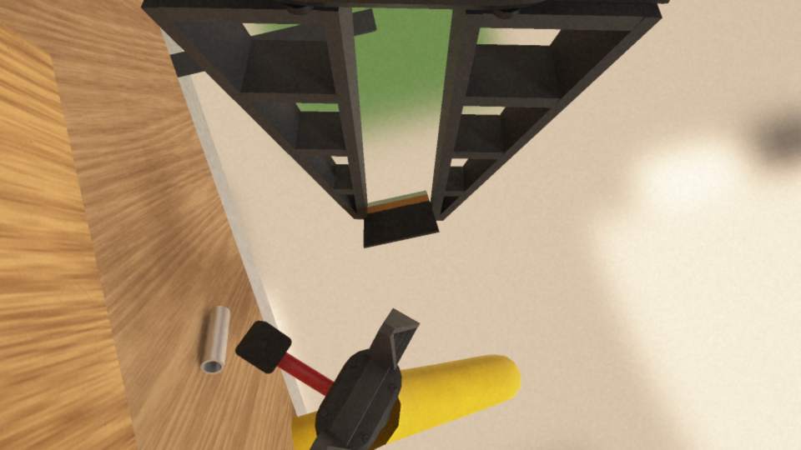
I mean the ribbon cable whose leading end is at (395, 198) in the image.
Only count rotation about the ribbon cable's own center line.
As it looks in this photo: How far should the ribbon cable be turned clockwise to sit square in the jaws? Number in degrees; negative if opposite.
13
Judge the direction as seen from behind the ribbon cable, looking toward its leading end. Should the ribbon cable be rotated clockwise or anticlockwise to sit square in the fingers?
Clockwise
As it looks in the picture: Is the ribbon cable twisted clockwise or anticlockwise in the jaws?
Anticlockwise
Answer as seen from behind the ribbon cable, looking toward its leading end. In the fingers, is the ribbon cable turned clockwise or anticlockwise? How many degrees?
Anticlockwise, 13°
